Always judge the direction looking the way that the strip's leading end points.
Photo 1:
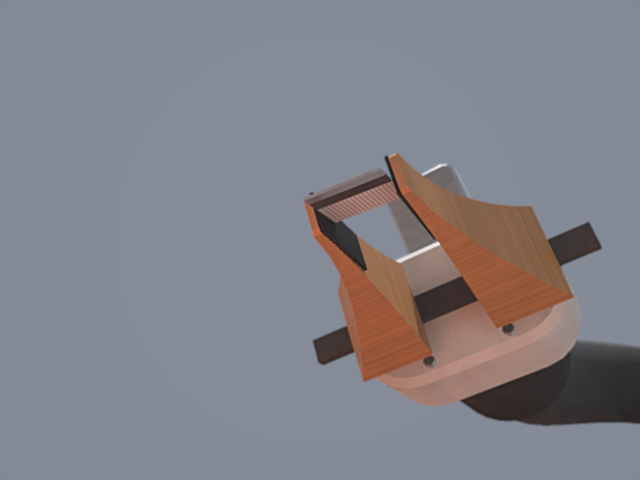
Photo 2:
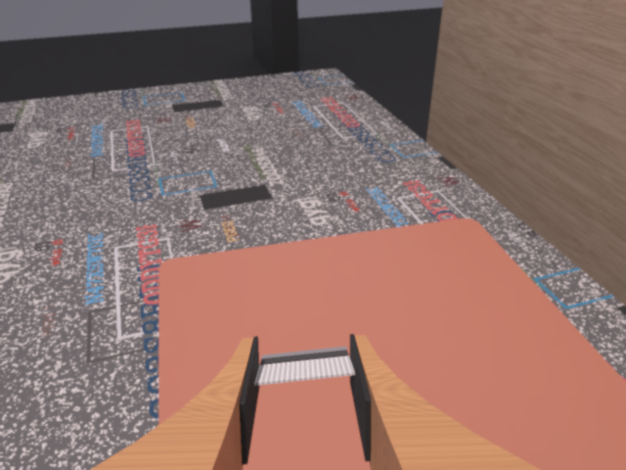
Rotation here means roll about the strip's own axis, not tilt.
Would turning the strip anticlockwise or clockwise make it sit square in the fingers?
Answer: clockwise

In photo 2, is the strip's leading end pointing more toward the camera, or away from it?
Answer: away

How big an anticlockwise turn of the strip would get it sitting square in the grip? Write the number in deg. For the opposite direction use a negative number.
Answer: -4.7
